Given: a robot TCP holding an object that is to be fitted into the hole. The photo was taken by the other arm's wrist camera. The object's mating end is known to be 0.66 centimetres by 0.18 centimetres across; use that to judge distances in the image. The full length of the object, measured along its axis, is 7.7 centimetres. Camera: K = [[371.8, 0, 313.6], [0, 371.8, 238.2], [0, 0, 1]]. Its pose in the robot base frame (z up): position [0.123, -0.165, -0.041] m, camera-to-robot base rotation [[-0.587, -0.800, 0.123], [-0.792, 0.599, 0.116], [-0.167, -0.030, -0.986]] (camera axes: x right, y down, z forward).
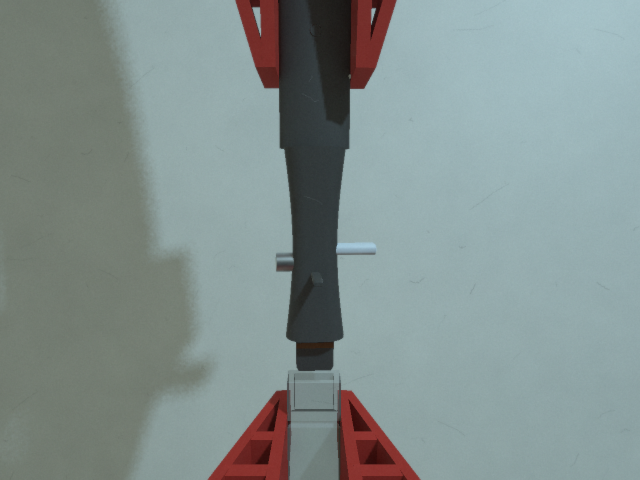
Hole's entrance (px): (314, 376)
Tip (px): (314, 368)
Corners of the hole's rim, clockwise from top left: (294, 372), (333, 372), (334, 379), (294, 379)
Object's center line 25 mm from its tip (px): (314, 229)
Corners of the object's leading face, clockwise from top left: (298, 367), (330, 366), (331, 370), (298, 371)
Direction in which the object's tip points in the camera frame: [0.00, 0.99, 0.13]
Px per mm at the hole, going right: 5.3
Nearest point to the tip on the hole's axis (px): (314, 359)
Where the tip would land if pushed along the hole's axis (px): (314, 386)
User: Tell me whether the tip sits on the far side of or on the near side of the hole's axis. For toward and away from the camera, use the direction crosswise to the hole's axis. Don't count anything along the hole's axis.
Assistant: Near side
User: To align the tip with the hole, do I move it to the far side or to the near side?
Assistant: Far side
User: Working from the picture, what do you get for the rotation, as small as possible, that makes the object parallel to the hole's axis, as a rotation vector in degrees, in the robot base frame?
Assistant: [0, 0, 0]
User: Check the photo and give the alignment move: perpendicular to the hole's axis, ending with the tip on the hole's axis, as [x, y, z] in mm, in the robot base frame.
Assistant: [0.9, 0.2, -3.5]
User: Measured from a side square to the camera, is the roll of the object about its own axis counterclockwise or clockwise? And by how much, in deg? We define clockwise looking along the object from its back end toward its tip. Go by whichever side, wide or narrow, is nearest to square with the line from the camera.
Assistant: 3° counterclockwise
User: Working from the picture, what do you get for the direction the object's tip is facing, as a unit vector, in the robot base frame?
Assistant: [-0.78, 0.61, -0.16]
